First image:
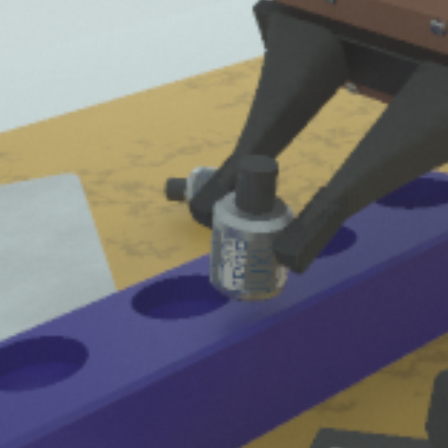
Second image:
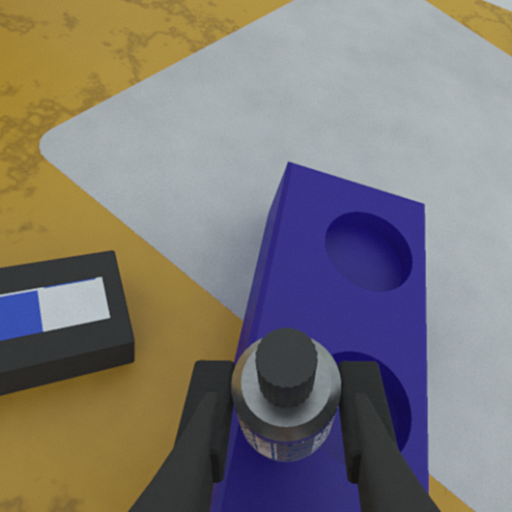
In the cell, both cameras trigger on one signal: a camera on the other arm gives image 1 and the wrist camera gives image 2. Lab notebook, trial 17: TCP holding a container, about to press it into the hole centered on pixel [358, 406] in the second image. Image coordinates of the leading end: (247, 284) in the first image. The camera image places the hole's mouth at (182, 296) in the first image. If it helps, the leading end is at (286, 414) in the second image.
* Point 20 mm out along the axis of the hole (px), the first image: (172, 229)
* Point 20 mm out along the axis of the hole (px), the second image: (393, 382)
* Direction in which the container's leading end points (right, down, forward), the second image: [-0.01, 0.55, 0.84]
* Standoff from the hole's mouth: 5.9 mm
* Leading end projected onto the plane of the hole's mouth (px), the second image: (279, 421)
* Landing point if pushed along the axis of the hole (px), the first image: (249, 304)
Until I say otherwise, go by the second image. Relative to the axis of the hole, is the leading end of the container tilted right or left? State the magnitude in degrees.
Right, 15°
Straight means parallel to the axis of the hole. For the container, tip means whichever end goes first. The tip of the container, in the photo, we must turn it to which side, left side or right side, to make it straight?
left
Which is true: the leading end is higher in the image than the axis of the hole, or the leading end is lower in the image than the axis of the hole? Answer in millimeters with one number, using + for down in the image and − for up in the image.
4.8
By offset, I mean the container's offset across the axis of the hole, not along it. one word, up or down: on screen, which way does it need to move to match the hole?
up
